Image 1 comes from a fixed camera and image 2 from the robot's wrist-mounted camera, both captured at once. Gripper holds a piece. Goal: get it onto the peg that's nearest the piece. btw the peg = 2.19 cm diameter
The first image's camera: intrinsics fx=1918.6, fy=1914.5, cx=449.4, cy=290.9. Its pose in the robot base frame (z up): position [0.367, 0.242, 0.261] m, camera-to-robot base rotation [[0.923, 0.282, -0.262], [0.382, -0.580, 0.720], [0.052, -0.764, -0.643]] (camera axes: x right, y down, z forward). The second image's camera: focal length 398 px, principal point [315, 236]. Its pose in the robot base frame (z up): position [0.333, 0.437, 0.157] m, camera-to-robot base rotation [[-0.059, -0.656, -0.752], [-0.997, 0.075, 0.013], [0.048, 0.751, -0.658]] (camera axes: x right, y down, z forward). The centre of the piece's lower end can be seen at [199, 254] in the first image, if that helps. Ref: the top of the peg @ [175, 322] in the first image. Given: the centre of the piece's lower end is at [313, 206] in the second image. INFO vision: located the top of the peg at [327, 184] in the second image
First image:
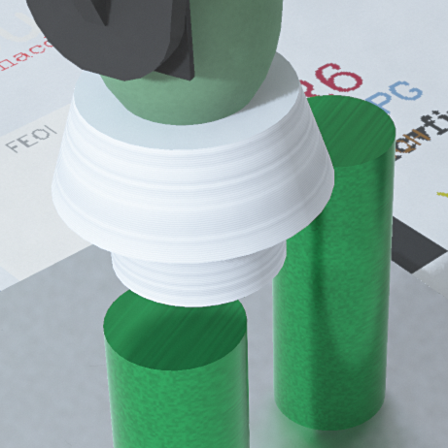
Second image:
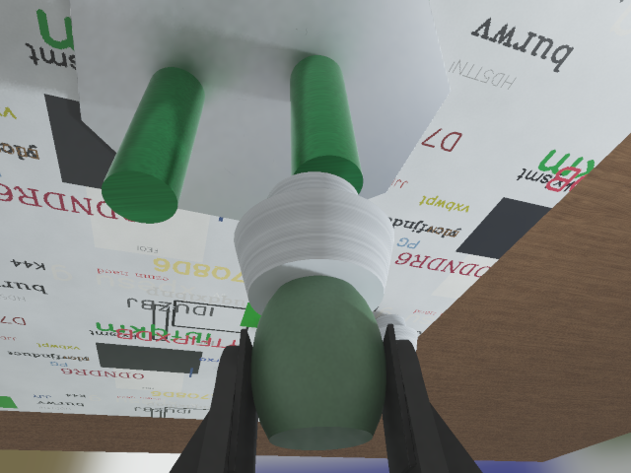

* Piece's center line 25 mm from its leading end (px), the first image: [189, 114]
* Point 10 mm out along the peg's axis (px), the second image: [329, 208]
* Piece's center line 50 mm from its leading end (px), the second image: [319, 387]
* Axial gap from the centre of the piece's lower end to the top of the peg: 10.9 mm
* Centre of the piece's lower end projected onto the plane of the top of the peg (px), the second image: [311, 180]
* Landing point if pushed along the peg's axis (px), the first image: [201, 308]

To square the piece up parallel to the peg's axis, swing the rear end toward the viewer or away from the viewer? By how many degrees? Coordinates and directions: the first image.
Toward, 2.3°

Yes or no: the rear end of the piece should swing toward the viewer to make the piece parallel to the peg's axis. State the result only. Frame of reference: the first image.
Yes

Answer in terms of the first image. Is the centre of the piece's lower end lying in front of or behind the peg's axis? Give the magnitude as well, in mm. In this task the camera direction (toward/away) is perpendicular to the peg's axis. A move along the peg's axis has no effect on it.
Behind, 2.9 mm

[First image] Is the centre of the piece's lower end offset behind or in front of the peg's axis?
Behind

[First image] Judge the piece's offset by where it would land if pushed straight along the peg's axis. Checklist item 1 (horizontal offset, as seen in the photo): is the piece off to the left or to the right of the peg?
Right

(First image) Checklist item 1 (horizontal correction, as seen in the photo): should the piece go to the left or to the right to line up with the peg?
Left

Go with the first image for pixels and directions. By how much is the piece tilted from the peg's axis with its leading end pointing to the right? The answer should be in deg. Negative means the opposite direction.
1.5

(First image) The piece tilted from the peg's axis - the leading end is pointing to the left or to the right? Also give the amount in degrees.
Right, 1.5°
